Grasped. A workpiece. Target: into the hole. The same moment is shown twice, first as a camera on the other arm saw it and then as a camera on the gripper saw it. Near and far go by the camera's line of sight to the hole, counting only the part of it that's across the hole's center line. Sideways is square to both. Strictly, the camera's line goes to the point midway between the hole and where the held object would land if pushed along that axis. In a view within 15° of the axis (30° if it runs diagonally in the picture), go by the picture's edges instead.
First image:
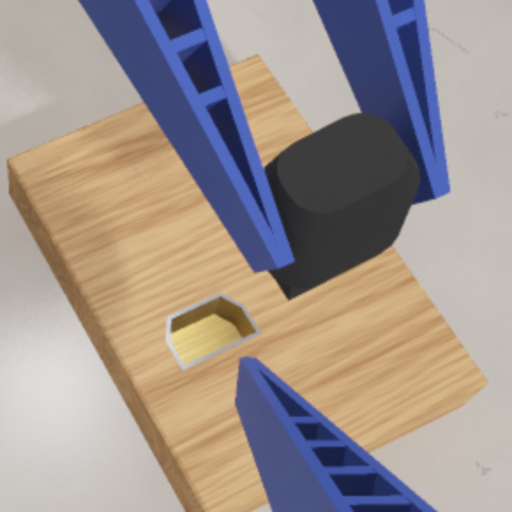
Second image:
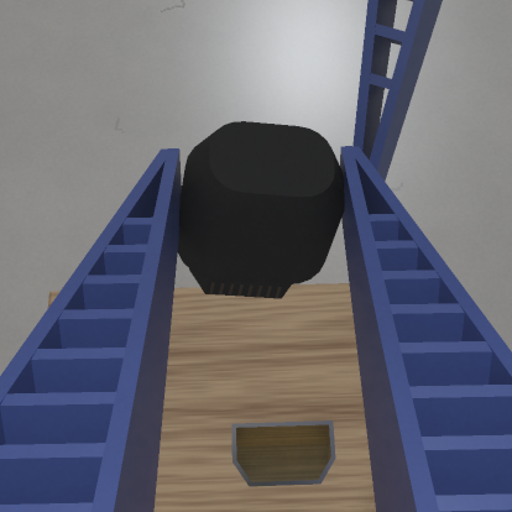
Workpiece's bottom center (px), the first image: (318, 253)
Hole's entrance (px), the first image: (208, 328)
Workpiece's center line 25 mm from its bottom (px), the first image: (337, 177)
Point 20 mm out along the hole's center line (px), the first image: (223, 285)
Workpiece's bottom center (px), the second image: (243, 268)
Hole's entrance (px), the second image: (283, 453)
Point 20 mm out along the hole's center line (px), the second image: (284, 406)
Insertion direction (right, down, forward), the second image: [-0.01, 0.59, 0.81]
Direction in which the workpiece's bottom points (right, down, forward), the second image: [-0.17, 0.58, 0.80]
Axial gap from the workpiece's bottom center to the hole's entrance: 46.2 mm
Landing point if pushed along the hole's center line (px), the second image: (248, 397)
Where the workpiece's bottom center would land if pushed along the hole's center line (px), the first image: (261, 360)
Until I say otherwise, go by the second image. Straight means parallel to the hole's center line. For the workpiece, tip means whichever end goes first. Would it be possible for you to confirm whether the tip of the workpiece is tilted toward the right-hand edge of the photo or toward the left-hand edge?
It is tilted toward the left-hand edge.
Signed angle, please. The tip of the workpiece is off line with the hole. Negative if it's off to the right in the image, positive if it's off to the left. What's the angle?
9.0°
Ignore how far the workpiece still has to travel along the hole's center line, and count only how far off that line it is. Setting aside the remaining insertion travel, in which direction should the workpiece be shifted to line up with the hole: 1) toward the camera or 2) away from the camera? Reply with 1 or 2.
1
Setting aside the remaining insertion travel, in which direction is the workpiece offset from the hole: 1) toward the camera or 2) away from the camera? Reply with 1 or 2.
2
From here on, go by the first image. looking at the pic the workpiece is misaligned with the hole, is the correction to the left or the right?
to the left
